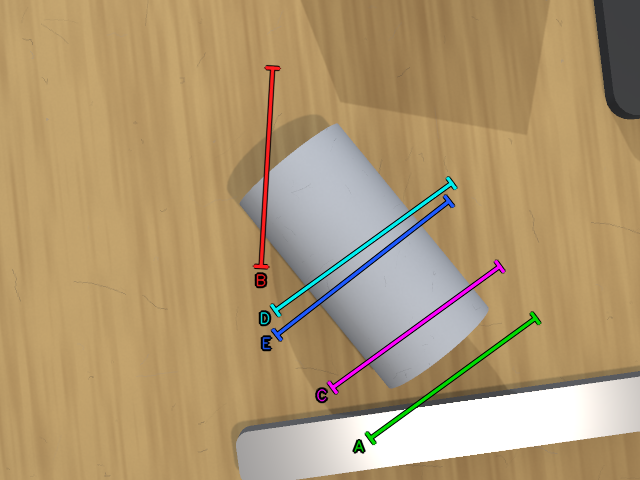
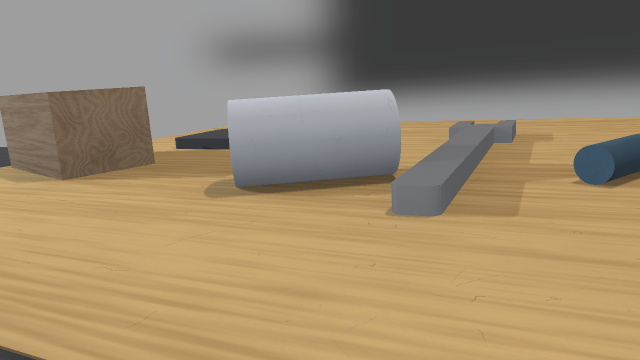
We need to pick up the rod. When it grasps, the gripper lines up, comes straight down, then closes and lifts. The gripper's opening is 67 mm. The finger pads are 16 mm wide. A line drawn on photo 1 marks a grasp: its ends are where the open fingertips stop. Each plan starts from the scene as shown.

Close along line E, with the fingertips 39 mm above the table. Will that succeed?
No

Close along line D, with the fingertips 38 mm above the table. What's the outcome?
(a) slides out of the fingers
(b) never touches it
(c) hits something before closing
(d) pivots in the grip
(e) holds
a

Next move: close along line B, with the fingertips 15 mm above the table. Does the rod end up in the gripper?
No
